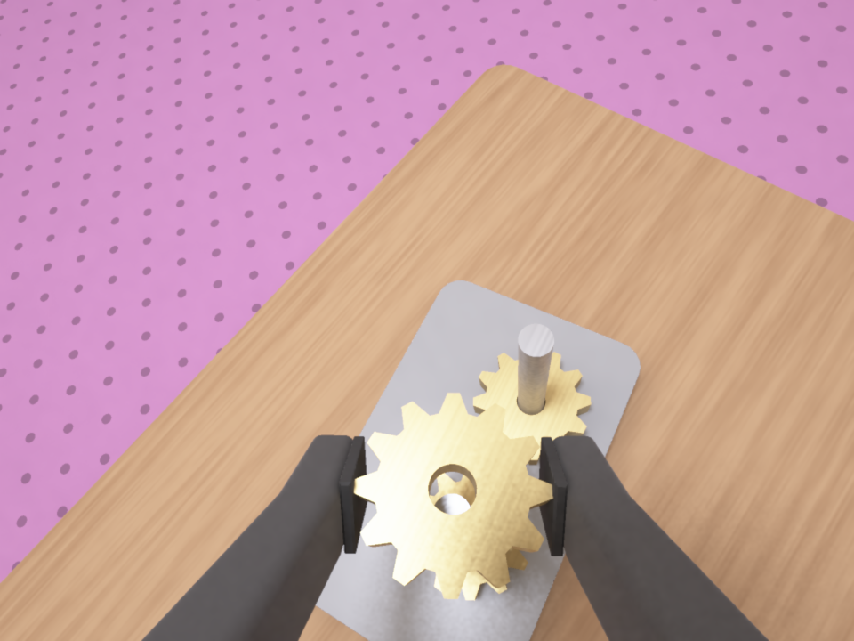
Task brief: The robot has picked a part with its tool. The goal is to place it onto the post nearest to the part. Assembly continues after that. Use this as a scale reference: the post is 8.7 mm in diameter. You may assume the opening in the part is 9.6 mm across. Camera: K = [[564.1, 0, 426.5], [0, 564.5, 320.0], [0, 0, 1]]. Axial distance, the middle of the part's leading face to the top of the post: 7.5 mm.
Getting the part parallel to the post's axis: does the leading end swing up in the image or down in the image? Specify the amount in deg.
0 deg
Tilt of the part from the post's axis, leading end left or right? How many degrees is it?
Left, 6 deg
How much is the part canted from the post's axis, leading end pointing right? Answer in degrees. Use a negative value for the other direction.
-6
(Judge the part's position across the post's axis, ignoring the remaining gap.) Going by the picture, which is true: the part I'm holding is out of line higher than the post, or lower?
higher
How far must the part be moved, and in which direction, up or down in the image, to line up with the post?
3 mm down
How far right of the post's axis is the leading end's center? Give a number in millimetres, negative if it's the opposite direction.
+1
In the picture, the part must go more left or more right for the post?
More left
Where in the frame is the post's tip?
(451, 514)
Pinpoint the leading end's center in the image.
(452, 495)
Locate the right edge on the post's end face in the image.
(471, 514)
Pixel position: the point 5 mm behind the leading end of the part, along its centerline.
(452, 492)
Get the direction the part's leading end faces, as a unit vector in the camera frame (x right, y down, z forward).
[0.04, 0.40, 0.91]
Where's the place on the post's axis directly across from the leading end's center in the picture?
(447, 511)
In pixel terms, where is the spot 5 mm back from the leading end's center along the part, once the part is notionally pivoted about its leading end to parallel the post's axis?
(449, 492)
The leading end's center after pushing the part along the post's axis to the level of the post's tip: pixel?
(455, 499)
